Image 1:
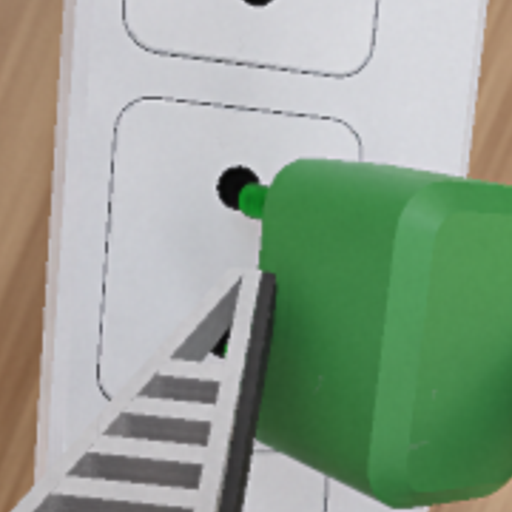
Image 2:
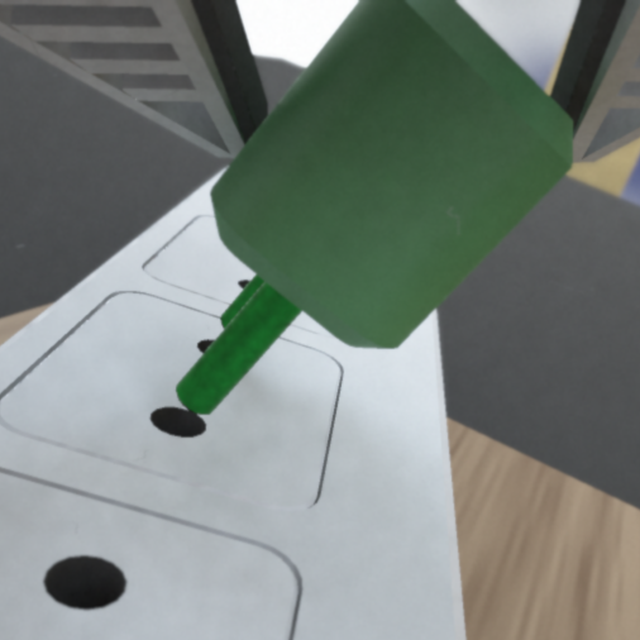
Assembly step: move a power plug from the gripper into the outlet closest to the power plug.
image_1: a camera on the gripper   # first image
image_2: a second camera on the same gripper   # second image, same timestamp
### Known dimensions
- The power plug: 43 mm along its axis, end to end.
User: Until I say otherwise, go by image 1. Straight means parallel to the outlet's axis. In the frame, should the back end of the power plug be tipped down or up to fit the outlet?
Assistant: up
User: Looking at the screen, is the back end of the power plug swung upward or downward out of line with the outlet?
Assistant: downward
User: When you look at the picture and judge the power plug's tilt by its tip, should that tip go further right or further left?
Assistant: The tip should go further right.
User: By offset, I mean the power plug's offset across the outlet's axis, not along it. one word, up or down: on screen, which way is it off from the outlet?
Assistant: down
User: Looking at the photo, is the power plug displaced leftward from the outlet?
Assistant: No
